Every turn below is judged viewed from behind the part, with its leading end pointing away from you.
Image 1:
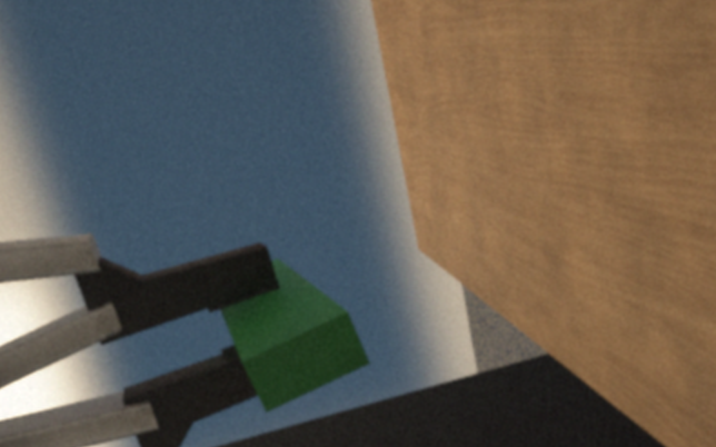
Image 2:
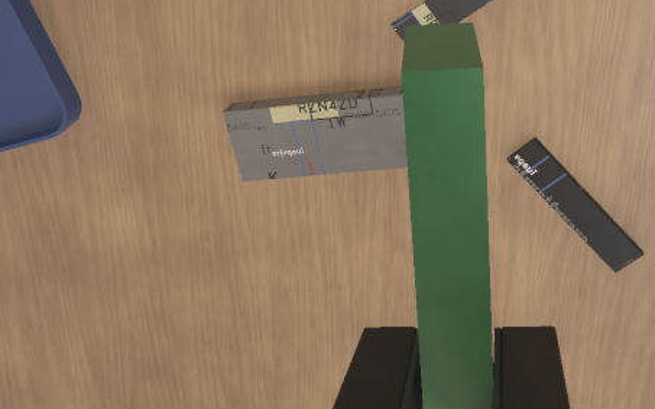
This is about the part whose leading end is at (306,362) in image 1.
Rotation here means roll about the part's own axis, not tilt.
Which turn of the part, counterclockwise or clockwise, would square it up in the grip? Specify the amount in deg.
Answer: 7° counterclockwise

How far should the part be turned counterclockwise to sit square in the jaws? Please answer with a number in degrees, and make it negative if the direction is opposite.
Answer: 7
